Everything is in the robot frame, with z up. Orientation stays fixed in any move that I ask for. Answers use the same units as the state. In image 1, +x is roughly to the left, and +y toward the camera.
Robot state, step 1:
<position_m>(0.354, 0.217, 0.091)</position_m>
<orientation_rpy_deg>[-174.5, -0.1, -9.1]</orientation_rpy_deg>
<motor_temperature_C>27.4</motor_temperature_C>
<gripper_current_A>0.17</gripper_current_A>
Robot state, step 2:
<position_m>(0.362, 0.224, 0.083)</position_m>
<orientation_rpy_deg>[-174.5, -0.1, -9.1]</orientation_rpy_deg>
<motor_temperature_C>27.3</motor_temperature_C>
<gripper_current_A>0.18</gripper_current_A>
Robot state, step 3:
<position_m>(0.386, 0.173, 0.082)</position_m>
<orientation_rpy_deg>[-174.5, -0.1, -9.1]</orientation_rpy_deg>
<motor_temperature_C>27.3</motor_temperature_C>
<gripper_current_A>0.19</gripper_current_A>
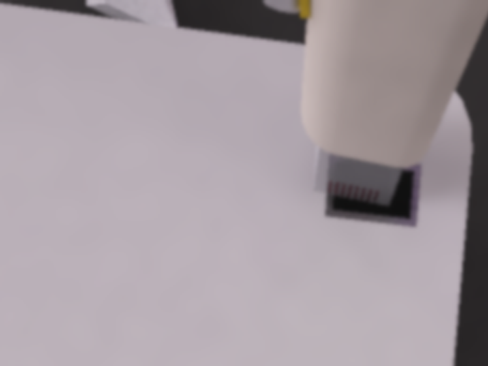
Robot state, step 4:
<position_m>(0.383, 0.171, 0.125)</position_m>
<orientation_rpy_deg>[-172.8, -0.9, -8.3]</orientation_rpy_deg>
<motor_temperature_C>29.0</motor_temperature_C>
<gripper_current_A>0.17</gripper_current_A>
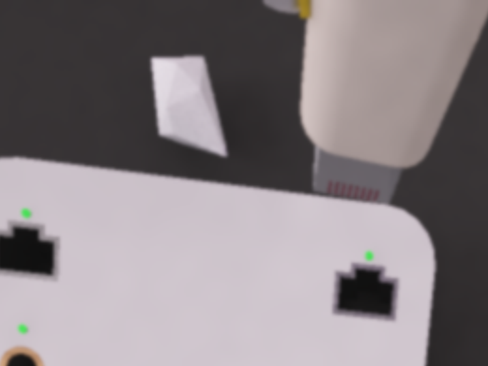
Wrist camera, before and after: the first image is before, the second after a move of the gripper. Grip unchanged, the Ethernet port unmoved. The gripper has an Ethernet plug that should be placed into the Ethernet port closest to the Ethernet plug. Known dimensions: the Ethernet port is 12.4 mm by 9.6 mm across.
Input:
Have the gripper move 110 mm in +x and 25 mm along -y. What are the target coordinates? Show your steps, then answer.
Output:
Now at (0.383, 0.171, 0.125)
Move by (0.110, -0.025, 0.000)
x: 0.383 + 0.110 = 0.493
y: 0.171 - 0.025 = 0.146
z: 0.125 + 0.000 = 0.125
=> (0.493, 0.146, 0.125)

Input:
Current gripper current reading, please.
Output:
0.17 A
